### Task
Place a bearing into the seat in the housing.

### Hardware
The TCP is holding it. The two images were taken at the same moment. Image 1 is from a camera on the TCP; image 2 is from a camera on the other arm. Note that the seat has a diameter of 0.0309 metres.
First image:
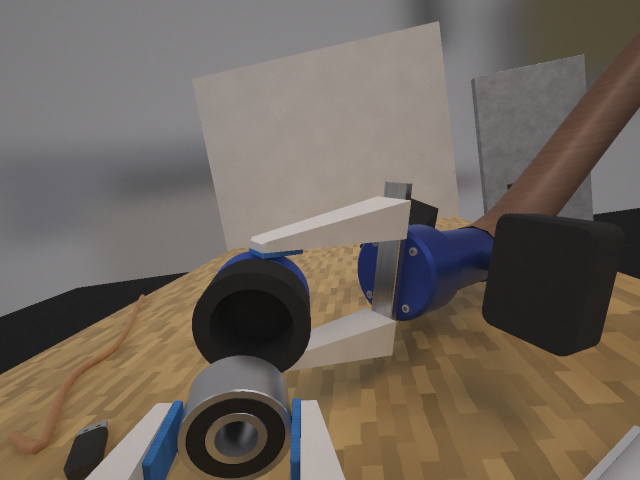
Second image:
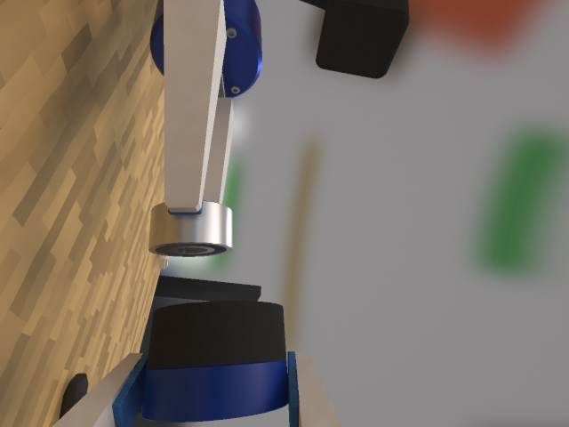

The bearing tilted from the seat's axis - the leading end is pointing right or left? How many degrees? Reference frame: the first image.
left, 8 degrees
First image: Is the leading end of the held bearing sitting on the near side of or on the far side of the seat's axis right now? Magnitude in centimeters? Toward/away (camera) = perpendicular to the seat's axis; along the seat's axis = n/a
far side, 1.13 cm
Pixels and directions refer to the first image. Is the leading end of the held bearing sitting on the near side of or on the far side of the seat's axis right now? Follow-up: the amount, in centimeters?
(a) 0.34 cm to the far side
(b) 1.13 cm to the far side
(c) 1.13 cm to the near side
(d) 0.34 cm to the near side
b
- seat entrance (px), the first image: [251, 328]
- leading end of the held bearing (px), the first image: [239, 399]
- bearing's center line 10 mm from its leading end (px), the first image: [237, 424]
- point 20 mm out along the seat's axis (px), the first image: [242, 361]
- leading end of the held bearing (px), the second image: [192, 250]
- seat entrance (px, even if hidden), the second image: [220, 311]
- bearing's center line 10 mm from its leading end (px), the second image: [192, 225]
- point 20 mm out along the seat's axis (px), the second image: [222, 255]
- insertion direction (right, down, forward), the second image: [0.06, 0.90, -0.43]
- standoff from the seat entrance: 2.28 cm
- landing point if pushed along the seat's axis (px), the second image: [187, 313]
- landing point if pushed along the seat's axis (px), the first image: [250, 355]
